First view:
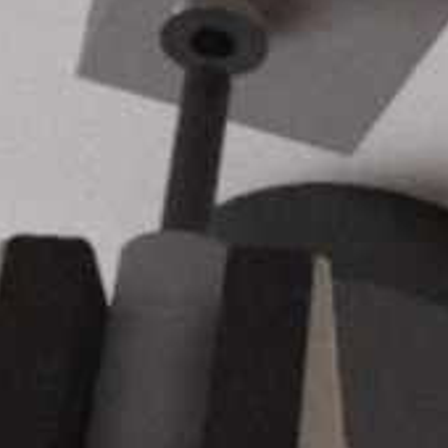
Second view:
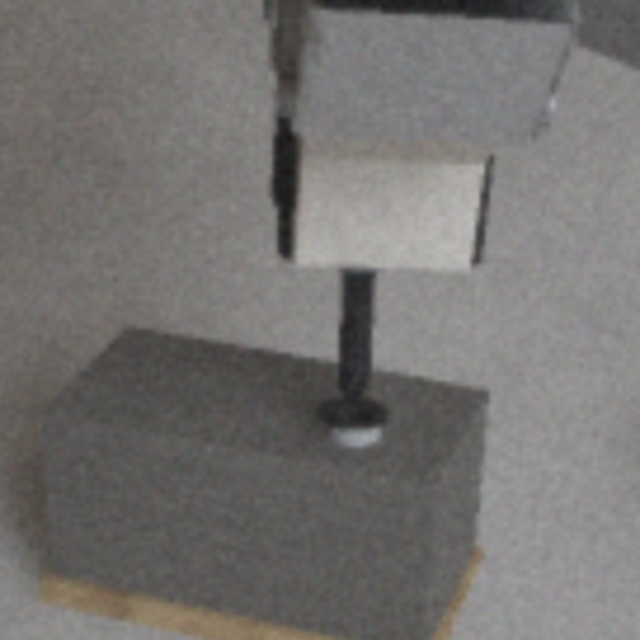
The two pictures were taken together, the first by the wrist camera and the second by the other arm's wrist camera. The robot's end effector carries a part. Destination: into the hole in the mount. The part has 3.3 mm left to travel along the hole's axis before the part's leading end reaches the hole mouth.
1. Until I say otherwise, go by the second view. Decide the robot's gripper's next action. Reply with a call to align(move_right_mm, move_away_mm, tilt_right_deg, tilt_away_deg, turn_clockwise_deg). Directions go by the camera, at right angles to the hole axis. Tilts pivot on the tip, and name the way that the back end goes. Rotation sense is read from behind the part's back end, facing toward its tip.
align(0.0, 0.0, 0, 0, 0)
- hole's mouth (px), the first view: (214, 43)
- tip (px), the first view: (208, 74)
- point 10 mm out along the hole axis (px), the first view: (199, 140)
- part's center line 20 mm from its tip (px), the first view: (177, 286)
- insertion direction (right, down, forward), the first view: [0.07, -0.80, 0.60]
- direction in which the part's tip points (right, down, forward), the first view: [0.07, -0.80, 0.60]
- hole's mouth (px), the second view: (352, 413)
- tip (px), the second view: (353, 390)
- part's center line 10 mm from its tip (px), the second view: (356, 317)
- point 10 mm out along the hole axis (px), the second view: (355, 341)
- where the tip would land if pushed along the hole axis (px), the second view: (352, 413)
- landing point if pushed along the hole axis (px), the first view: (213, 43)
